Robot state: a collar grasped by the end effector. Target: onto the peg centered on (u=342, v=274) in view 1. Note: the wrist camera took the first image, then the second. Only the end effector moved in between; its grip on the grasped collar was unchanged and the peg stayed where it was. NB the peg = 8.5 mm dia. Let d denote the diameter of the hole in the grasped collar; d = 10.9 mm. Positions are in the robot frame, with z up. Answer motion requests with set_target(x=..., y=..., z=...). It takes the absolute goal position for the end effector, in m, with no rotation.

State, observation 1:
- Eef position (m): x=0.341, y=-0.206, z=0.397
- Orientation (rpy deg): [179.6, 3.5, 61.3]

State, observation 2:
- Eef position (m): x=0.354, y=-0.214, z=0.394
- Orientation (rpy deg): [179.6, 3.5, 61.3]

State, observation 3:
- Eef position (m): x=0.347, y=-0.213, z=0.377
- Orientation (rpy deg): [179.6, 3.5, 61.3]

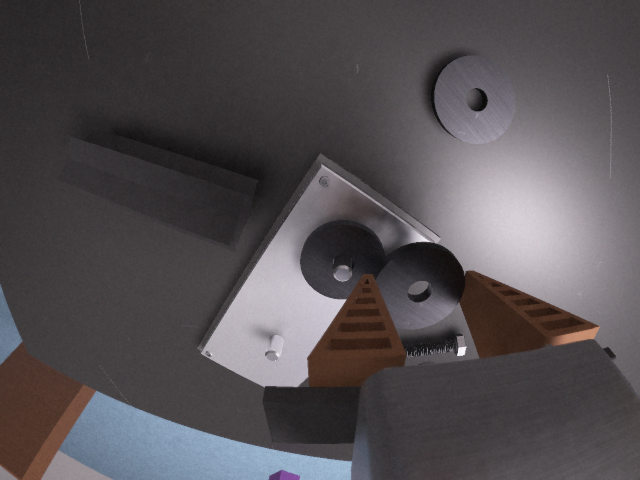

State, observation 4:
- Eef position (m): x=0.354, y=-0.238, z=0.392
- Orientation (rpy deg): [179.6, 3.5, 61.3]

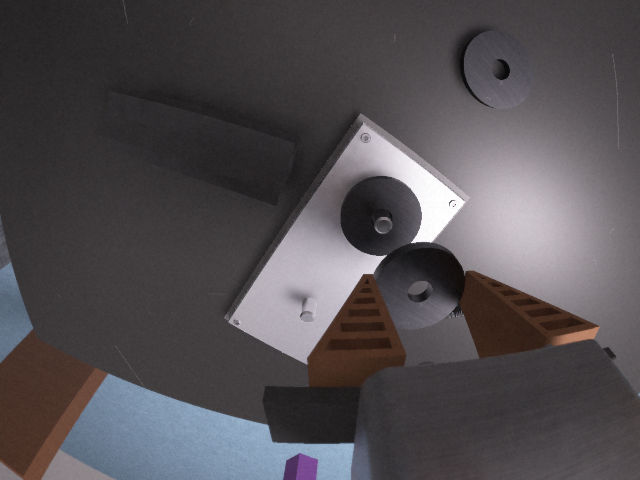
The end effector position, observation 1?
x=0.341, y=-0.206, z=0.397
